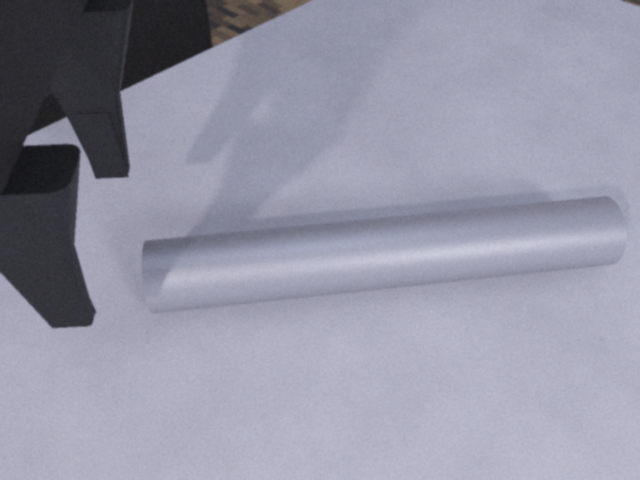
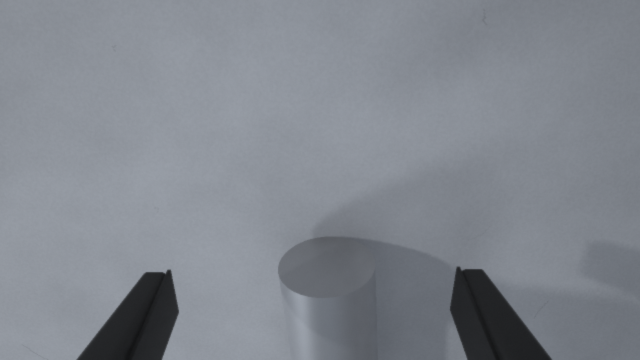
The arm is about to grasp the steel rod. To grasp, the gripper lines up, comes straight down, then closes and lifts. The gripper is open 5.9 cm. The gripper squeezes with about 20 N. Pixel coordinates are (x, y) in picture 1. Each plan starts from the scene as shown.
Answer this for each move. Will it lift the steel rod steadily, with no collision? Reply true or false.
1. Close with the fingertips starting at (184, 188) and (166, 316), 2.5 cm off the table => false
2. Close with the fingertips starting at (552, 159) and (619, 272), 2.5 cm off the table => false
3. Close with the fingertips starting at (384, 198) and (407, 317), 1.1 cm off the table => true
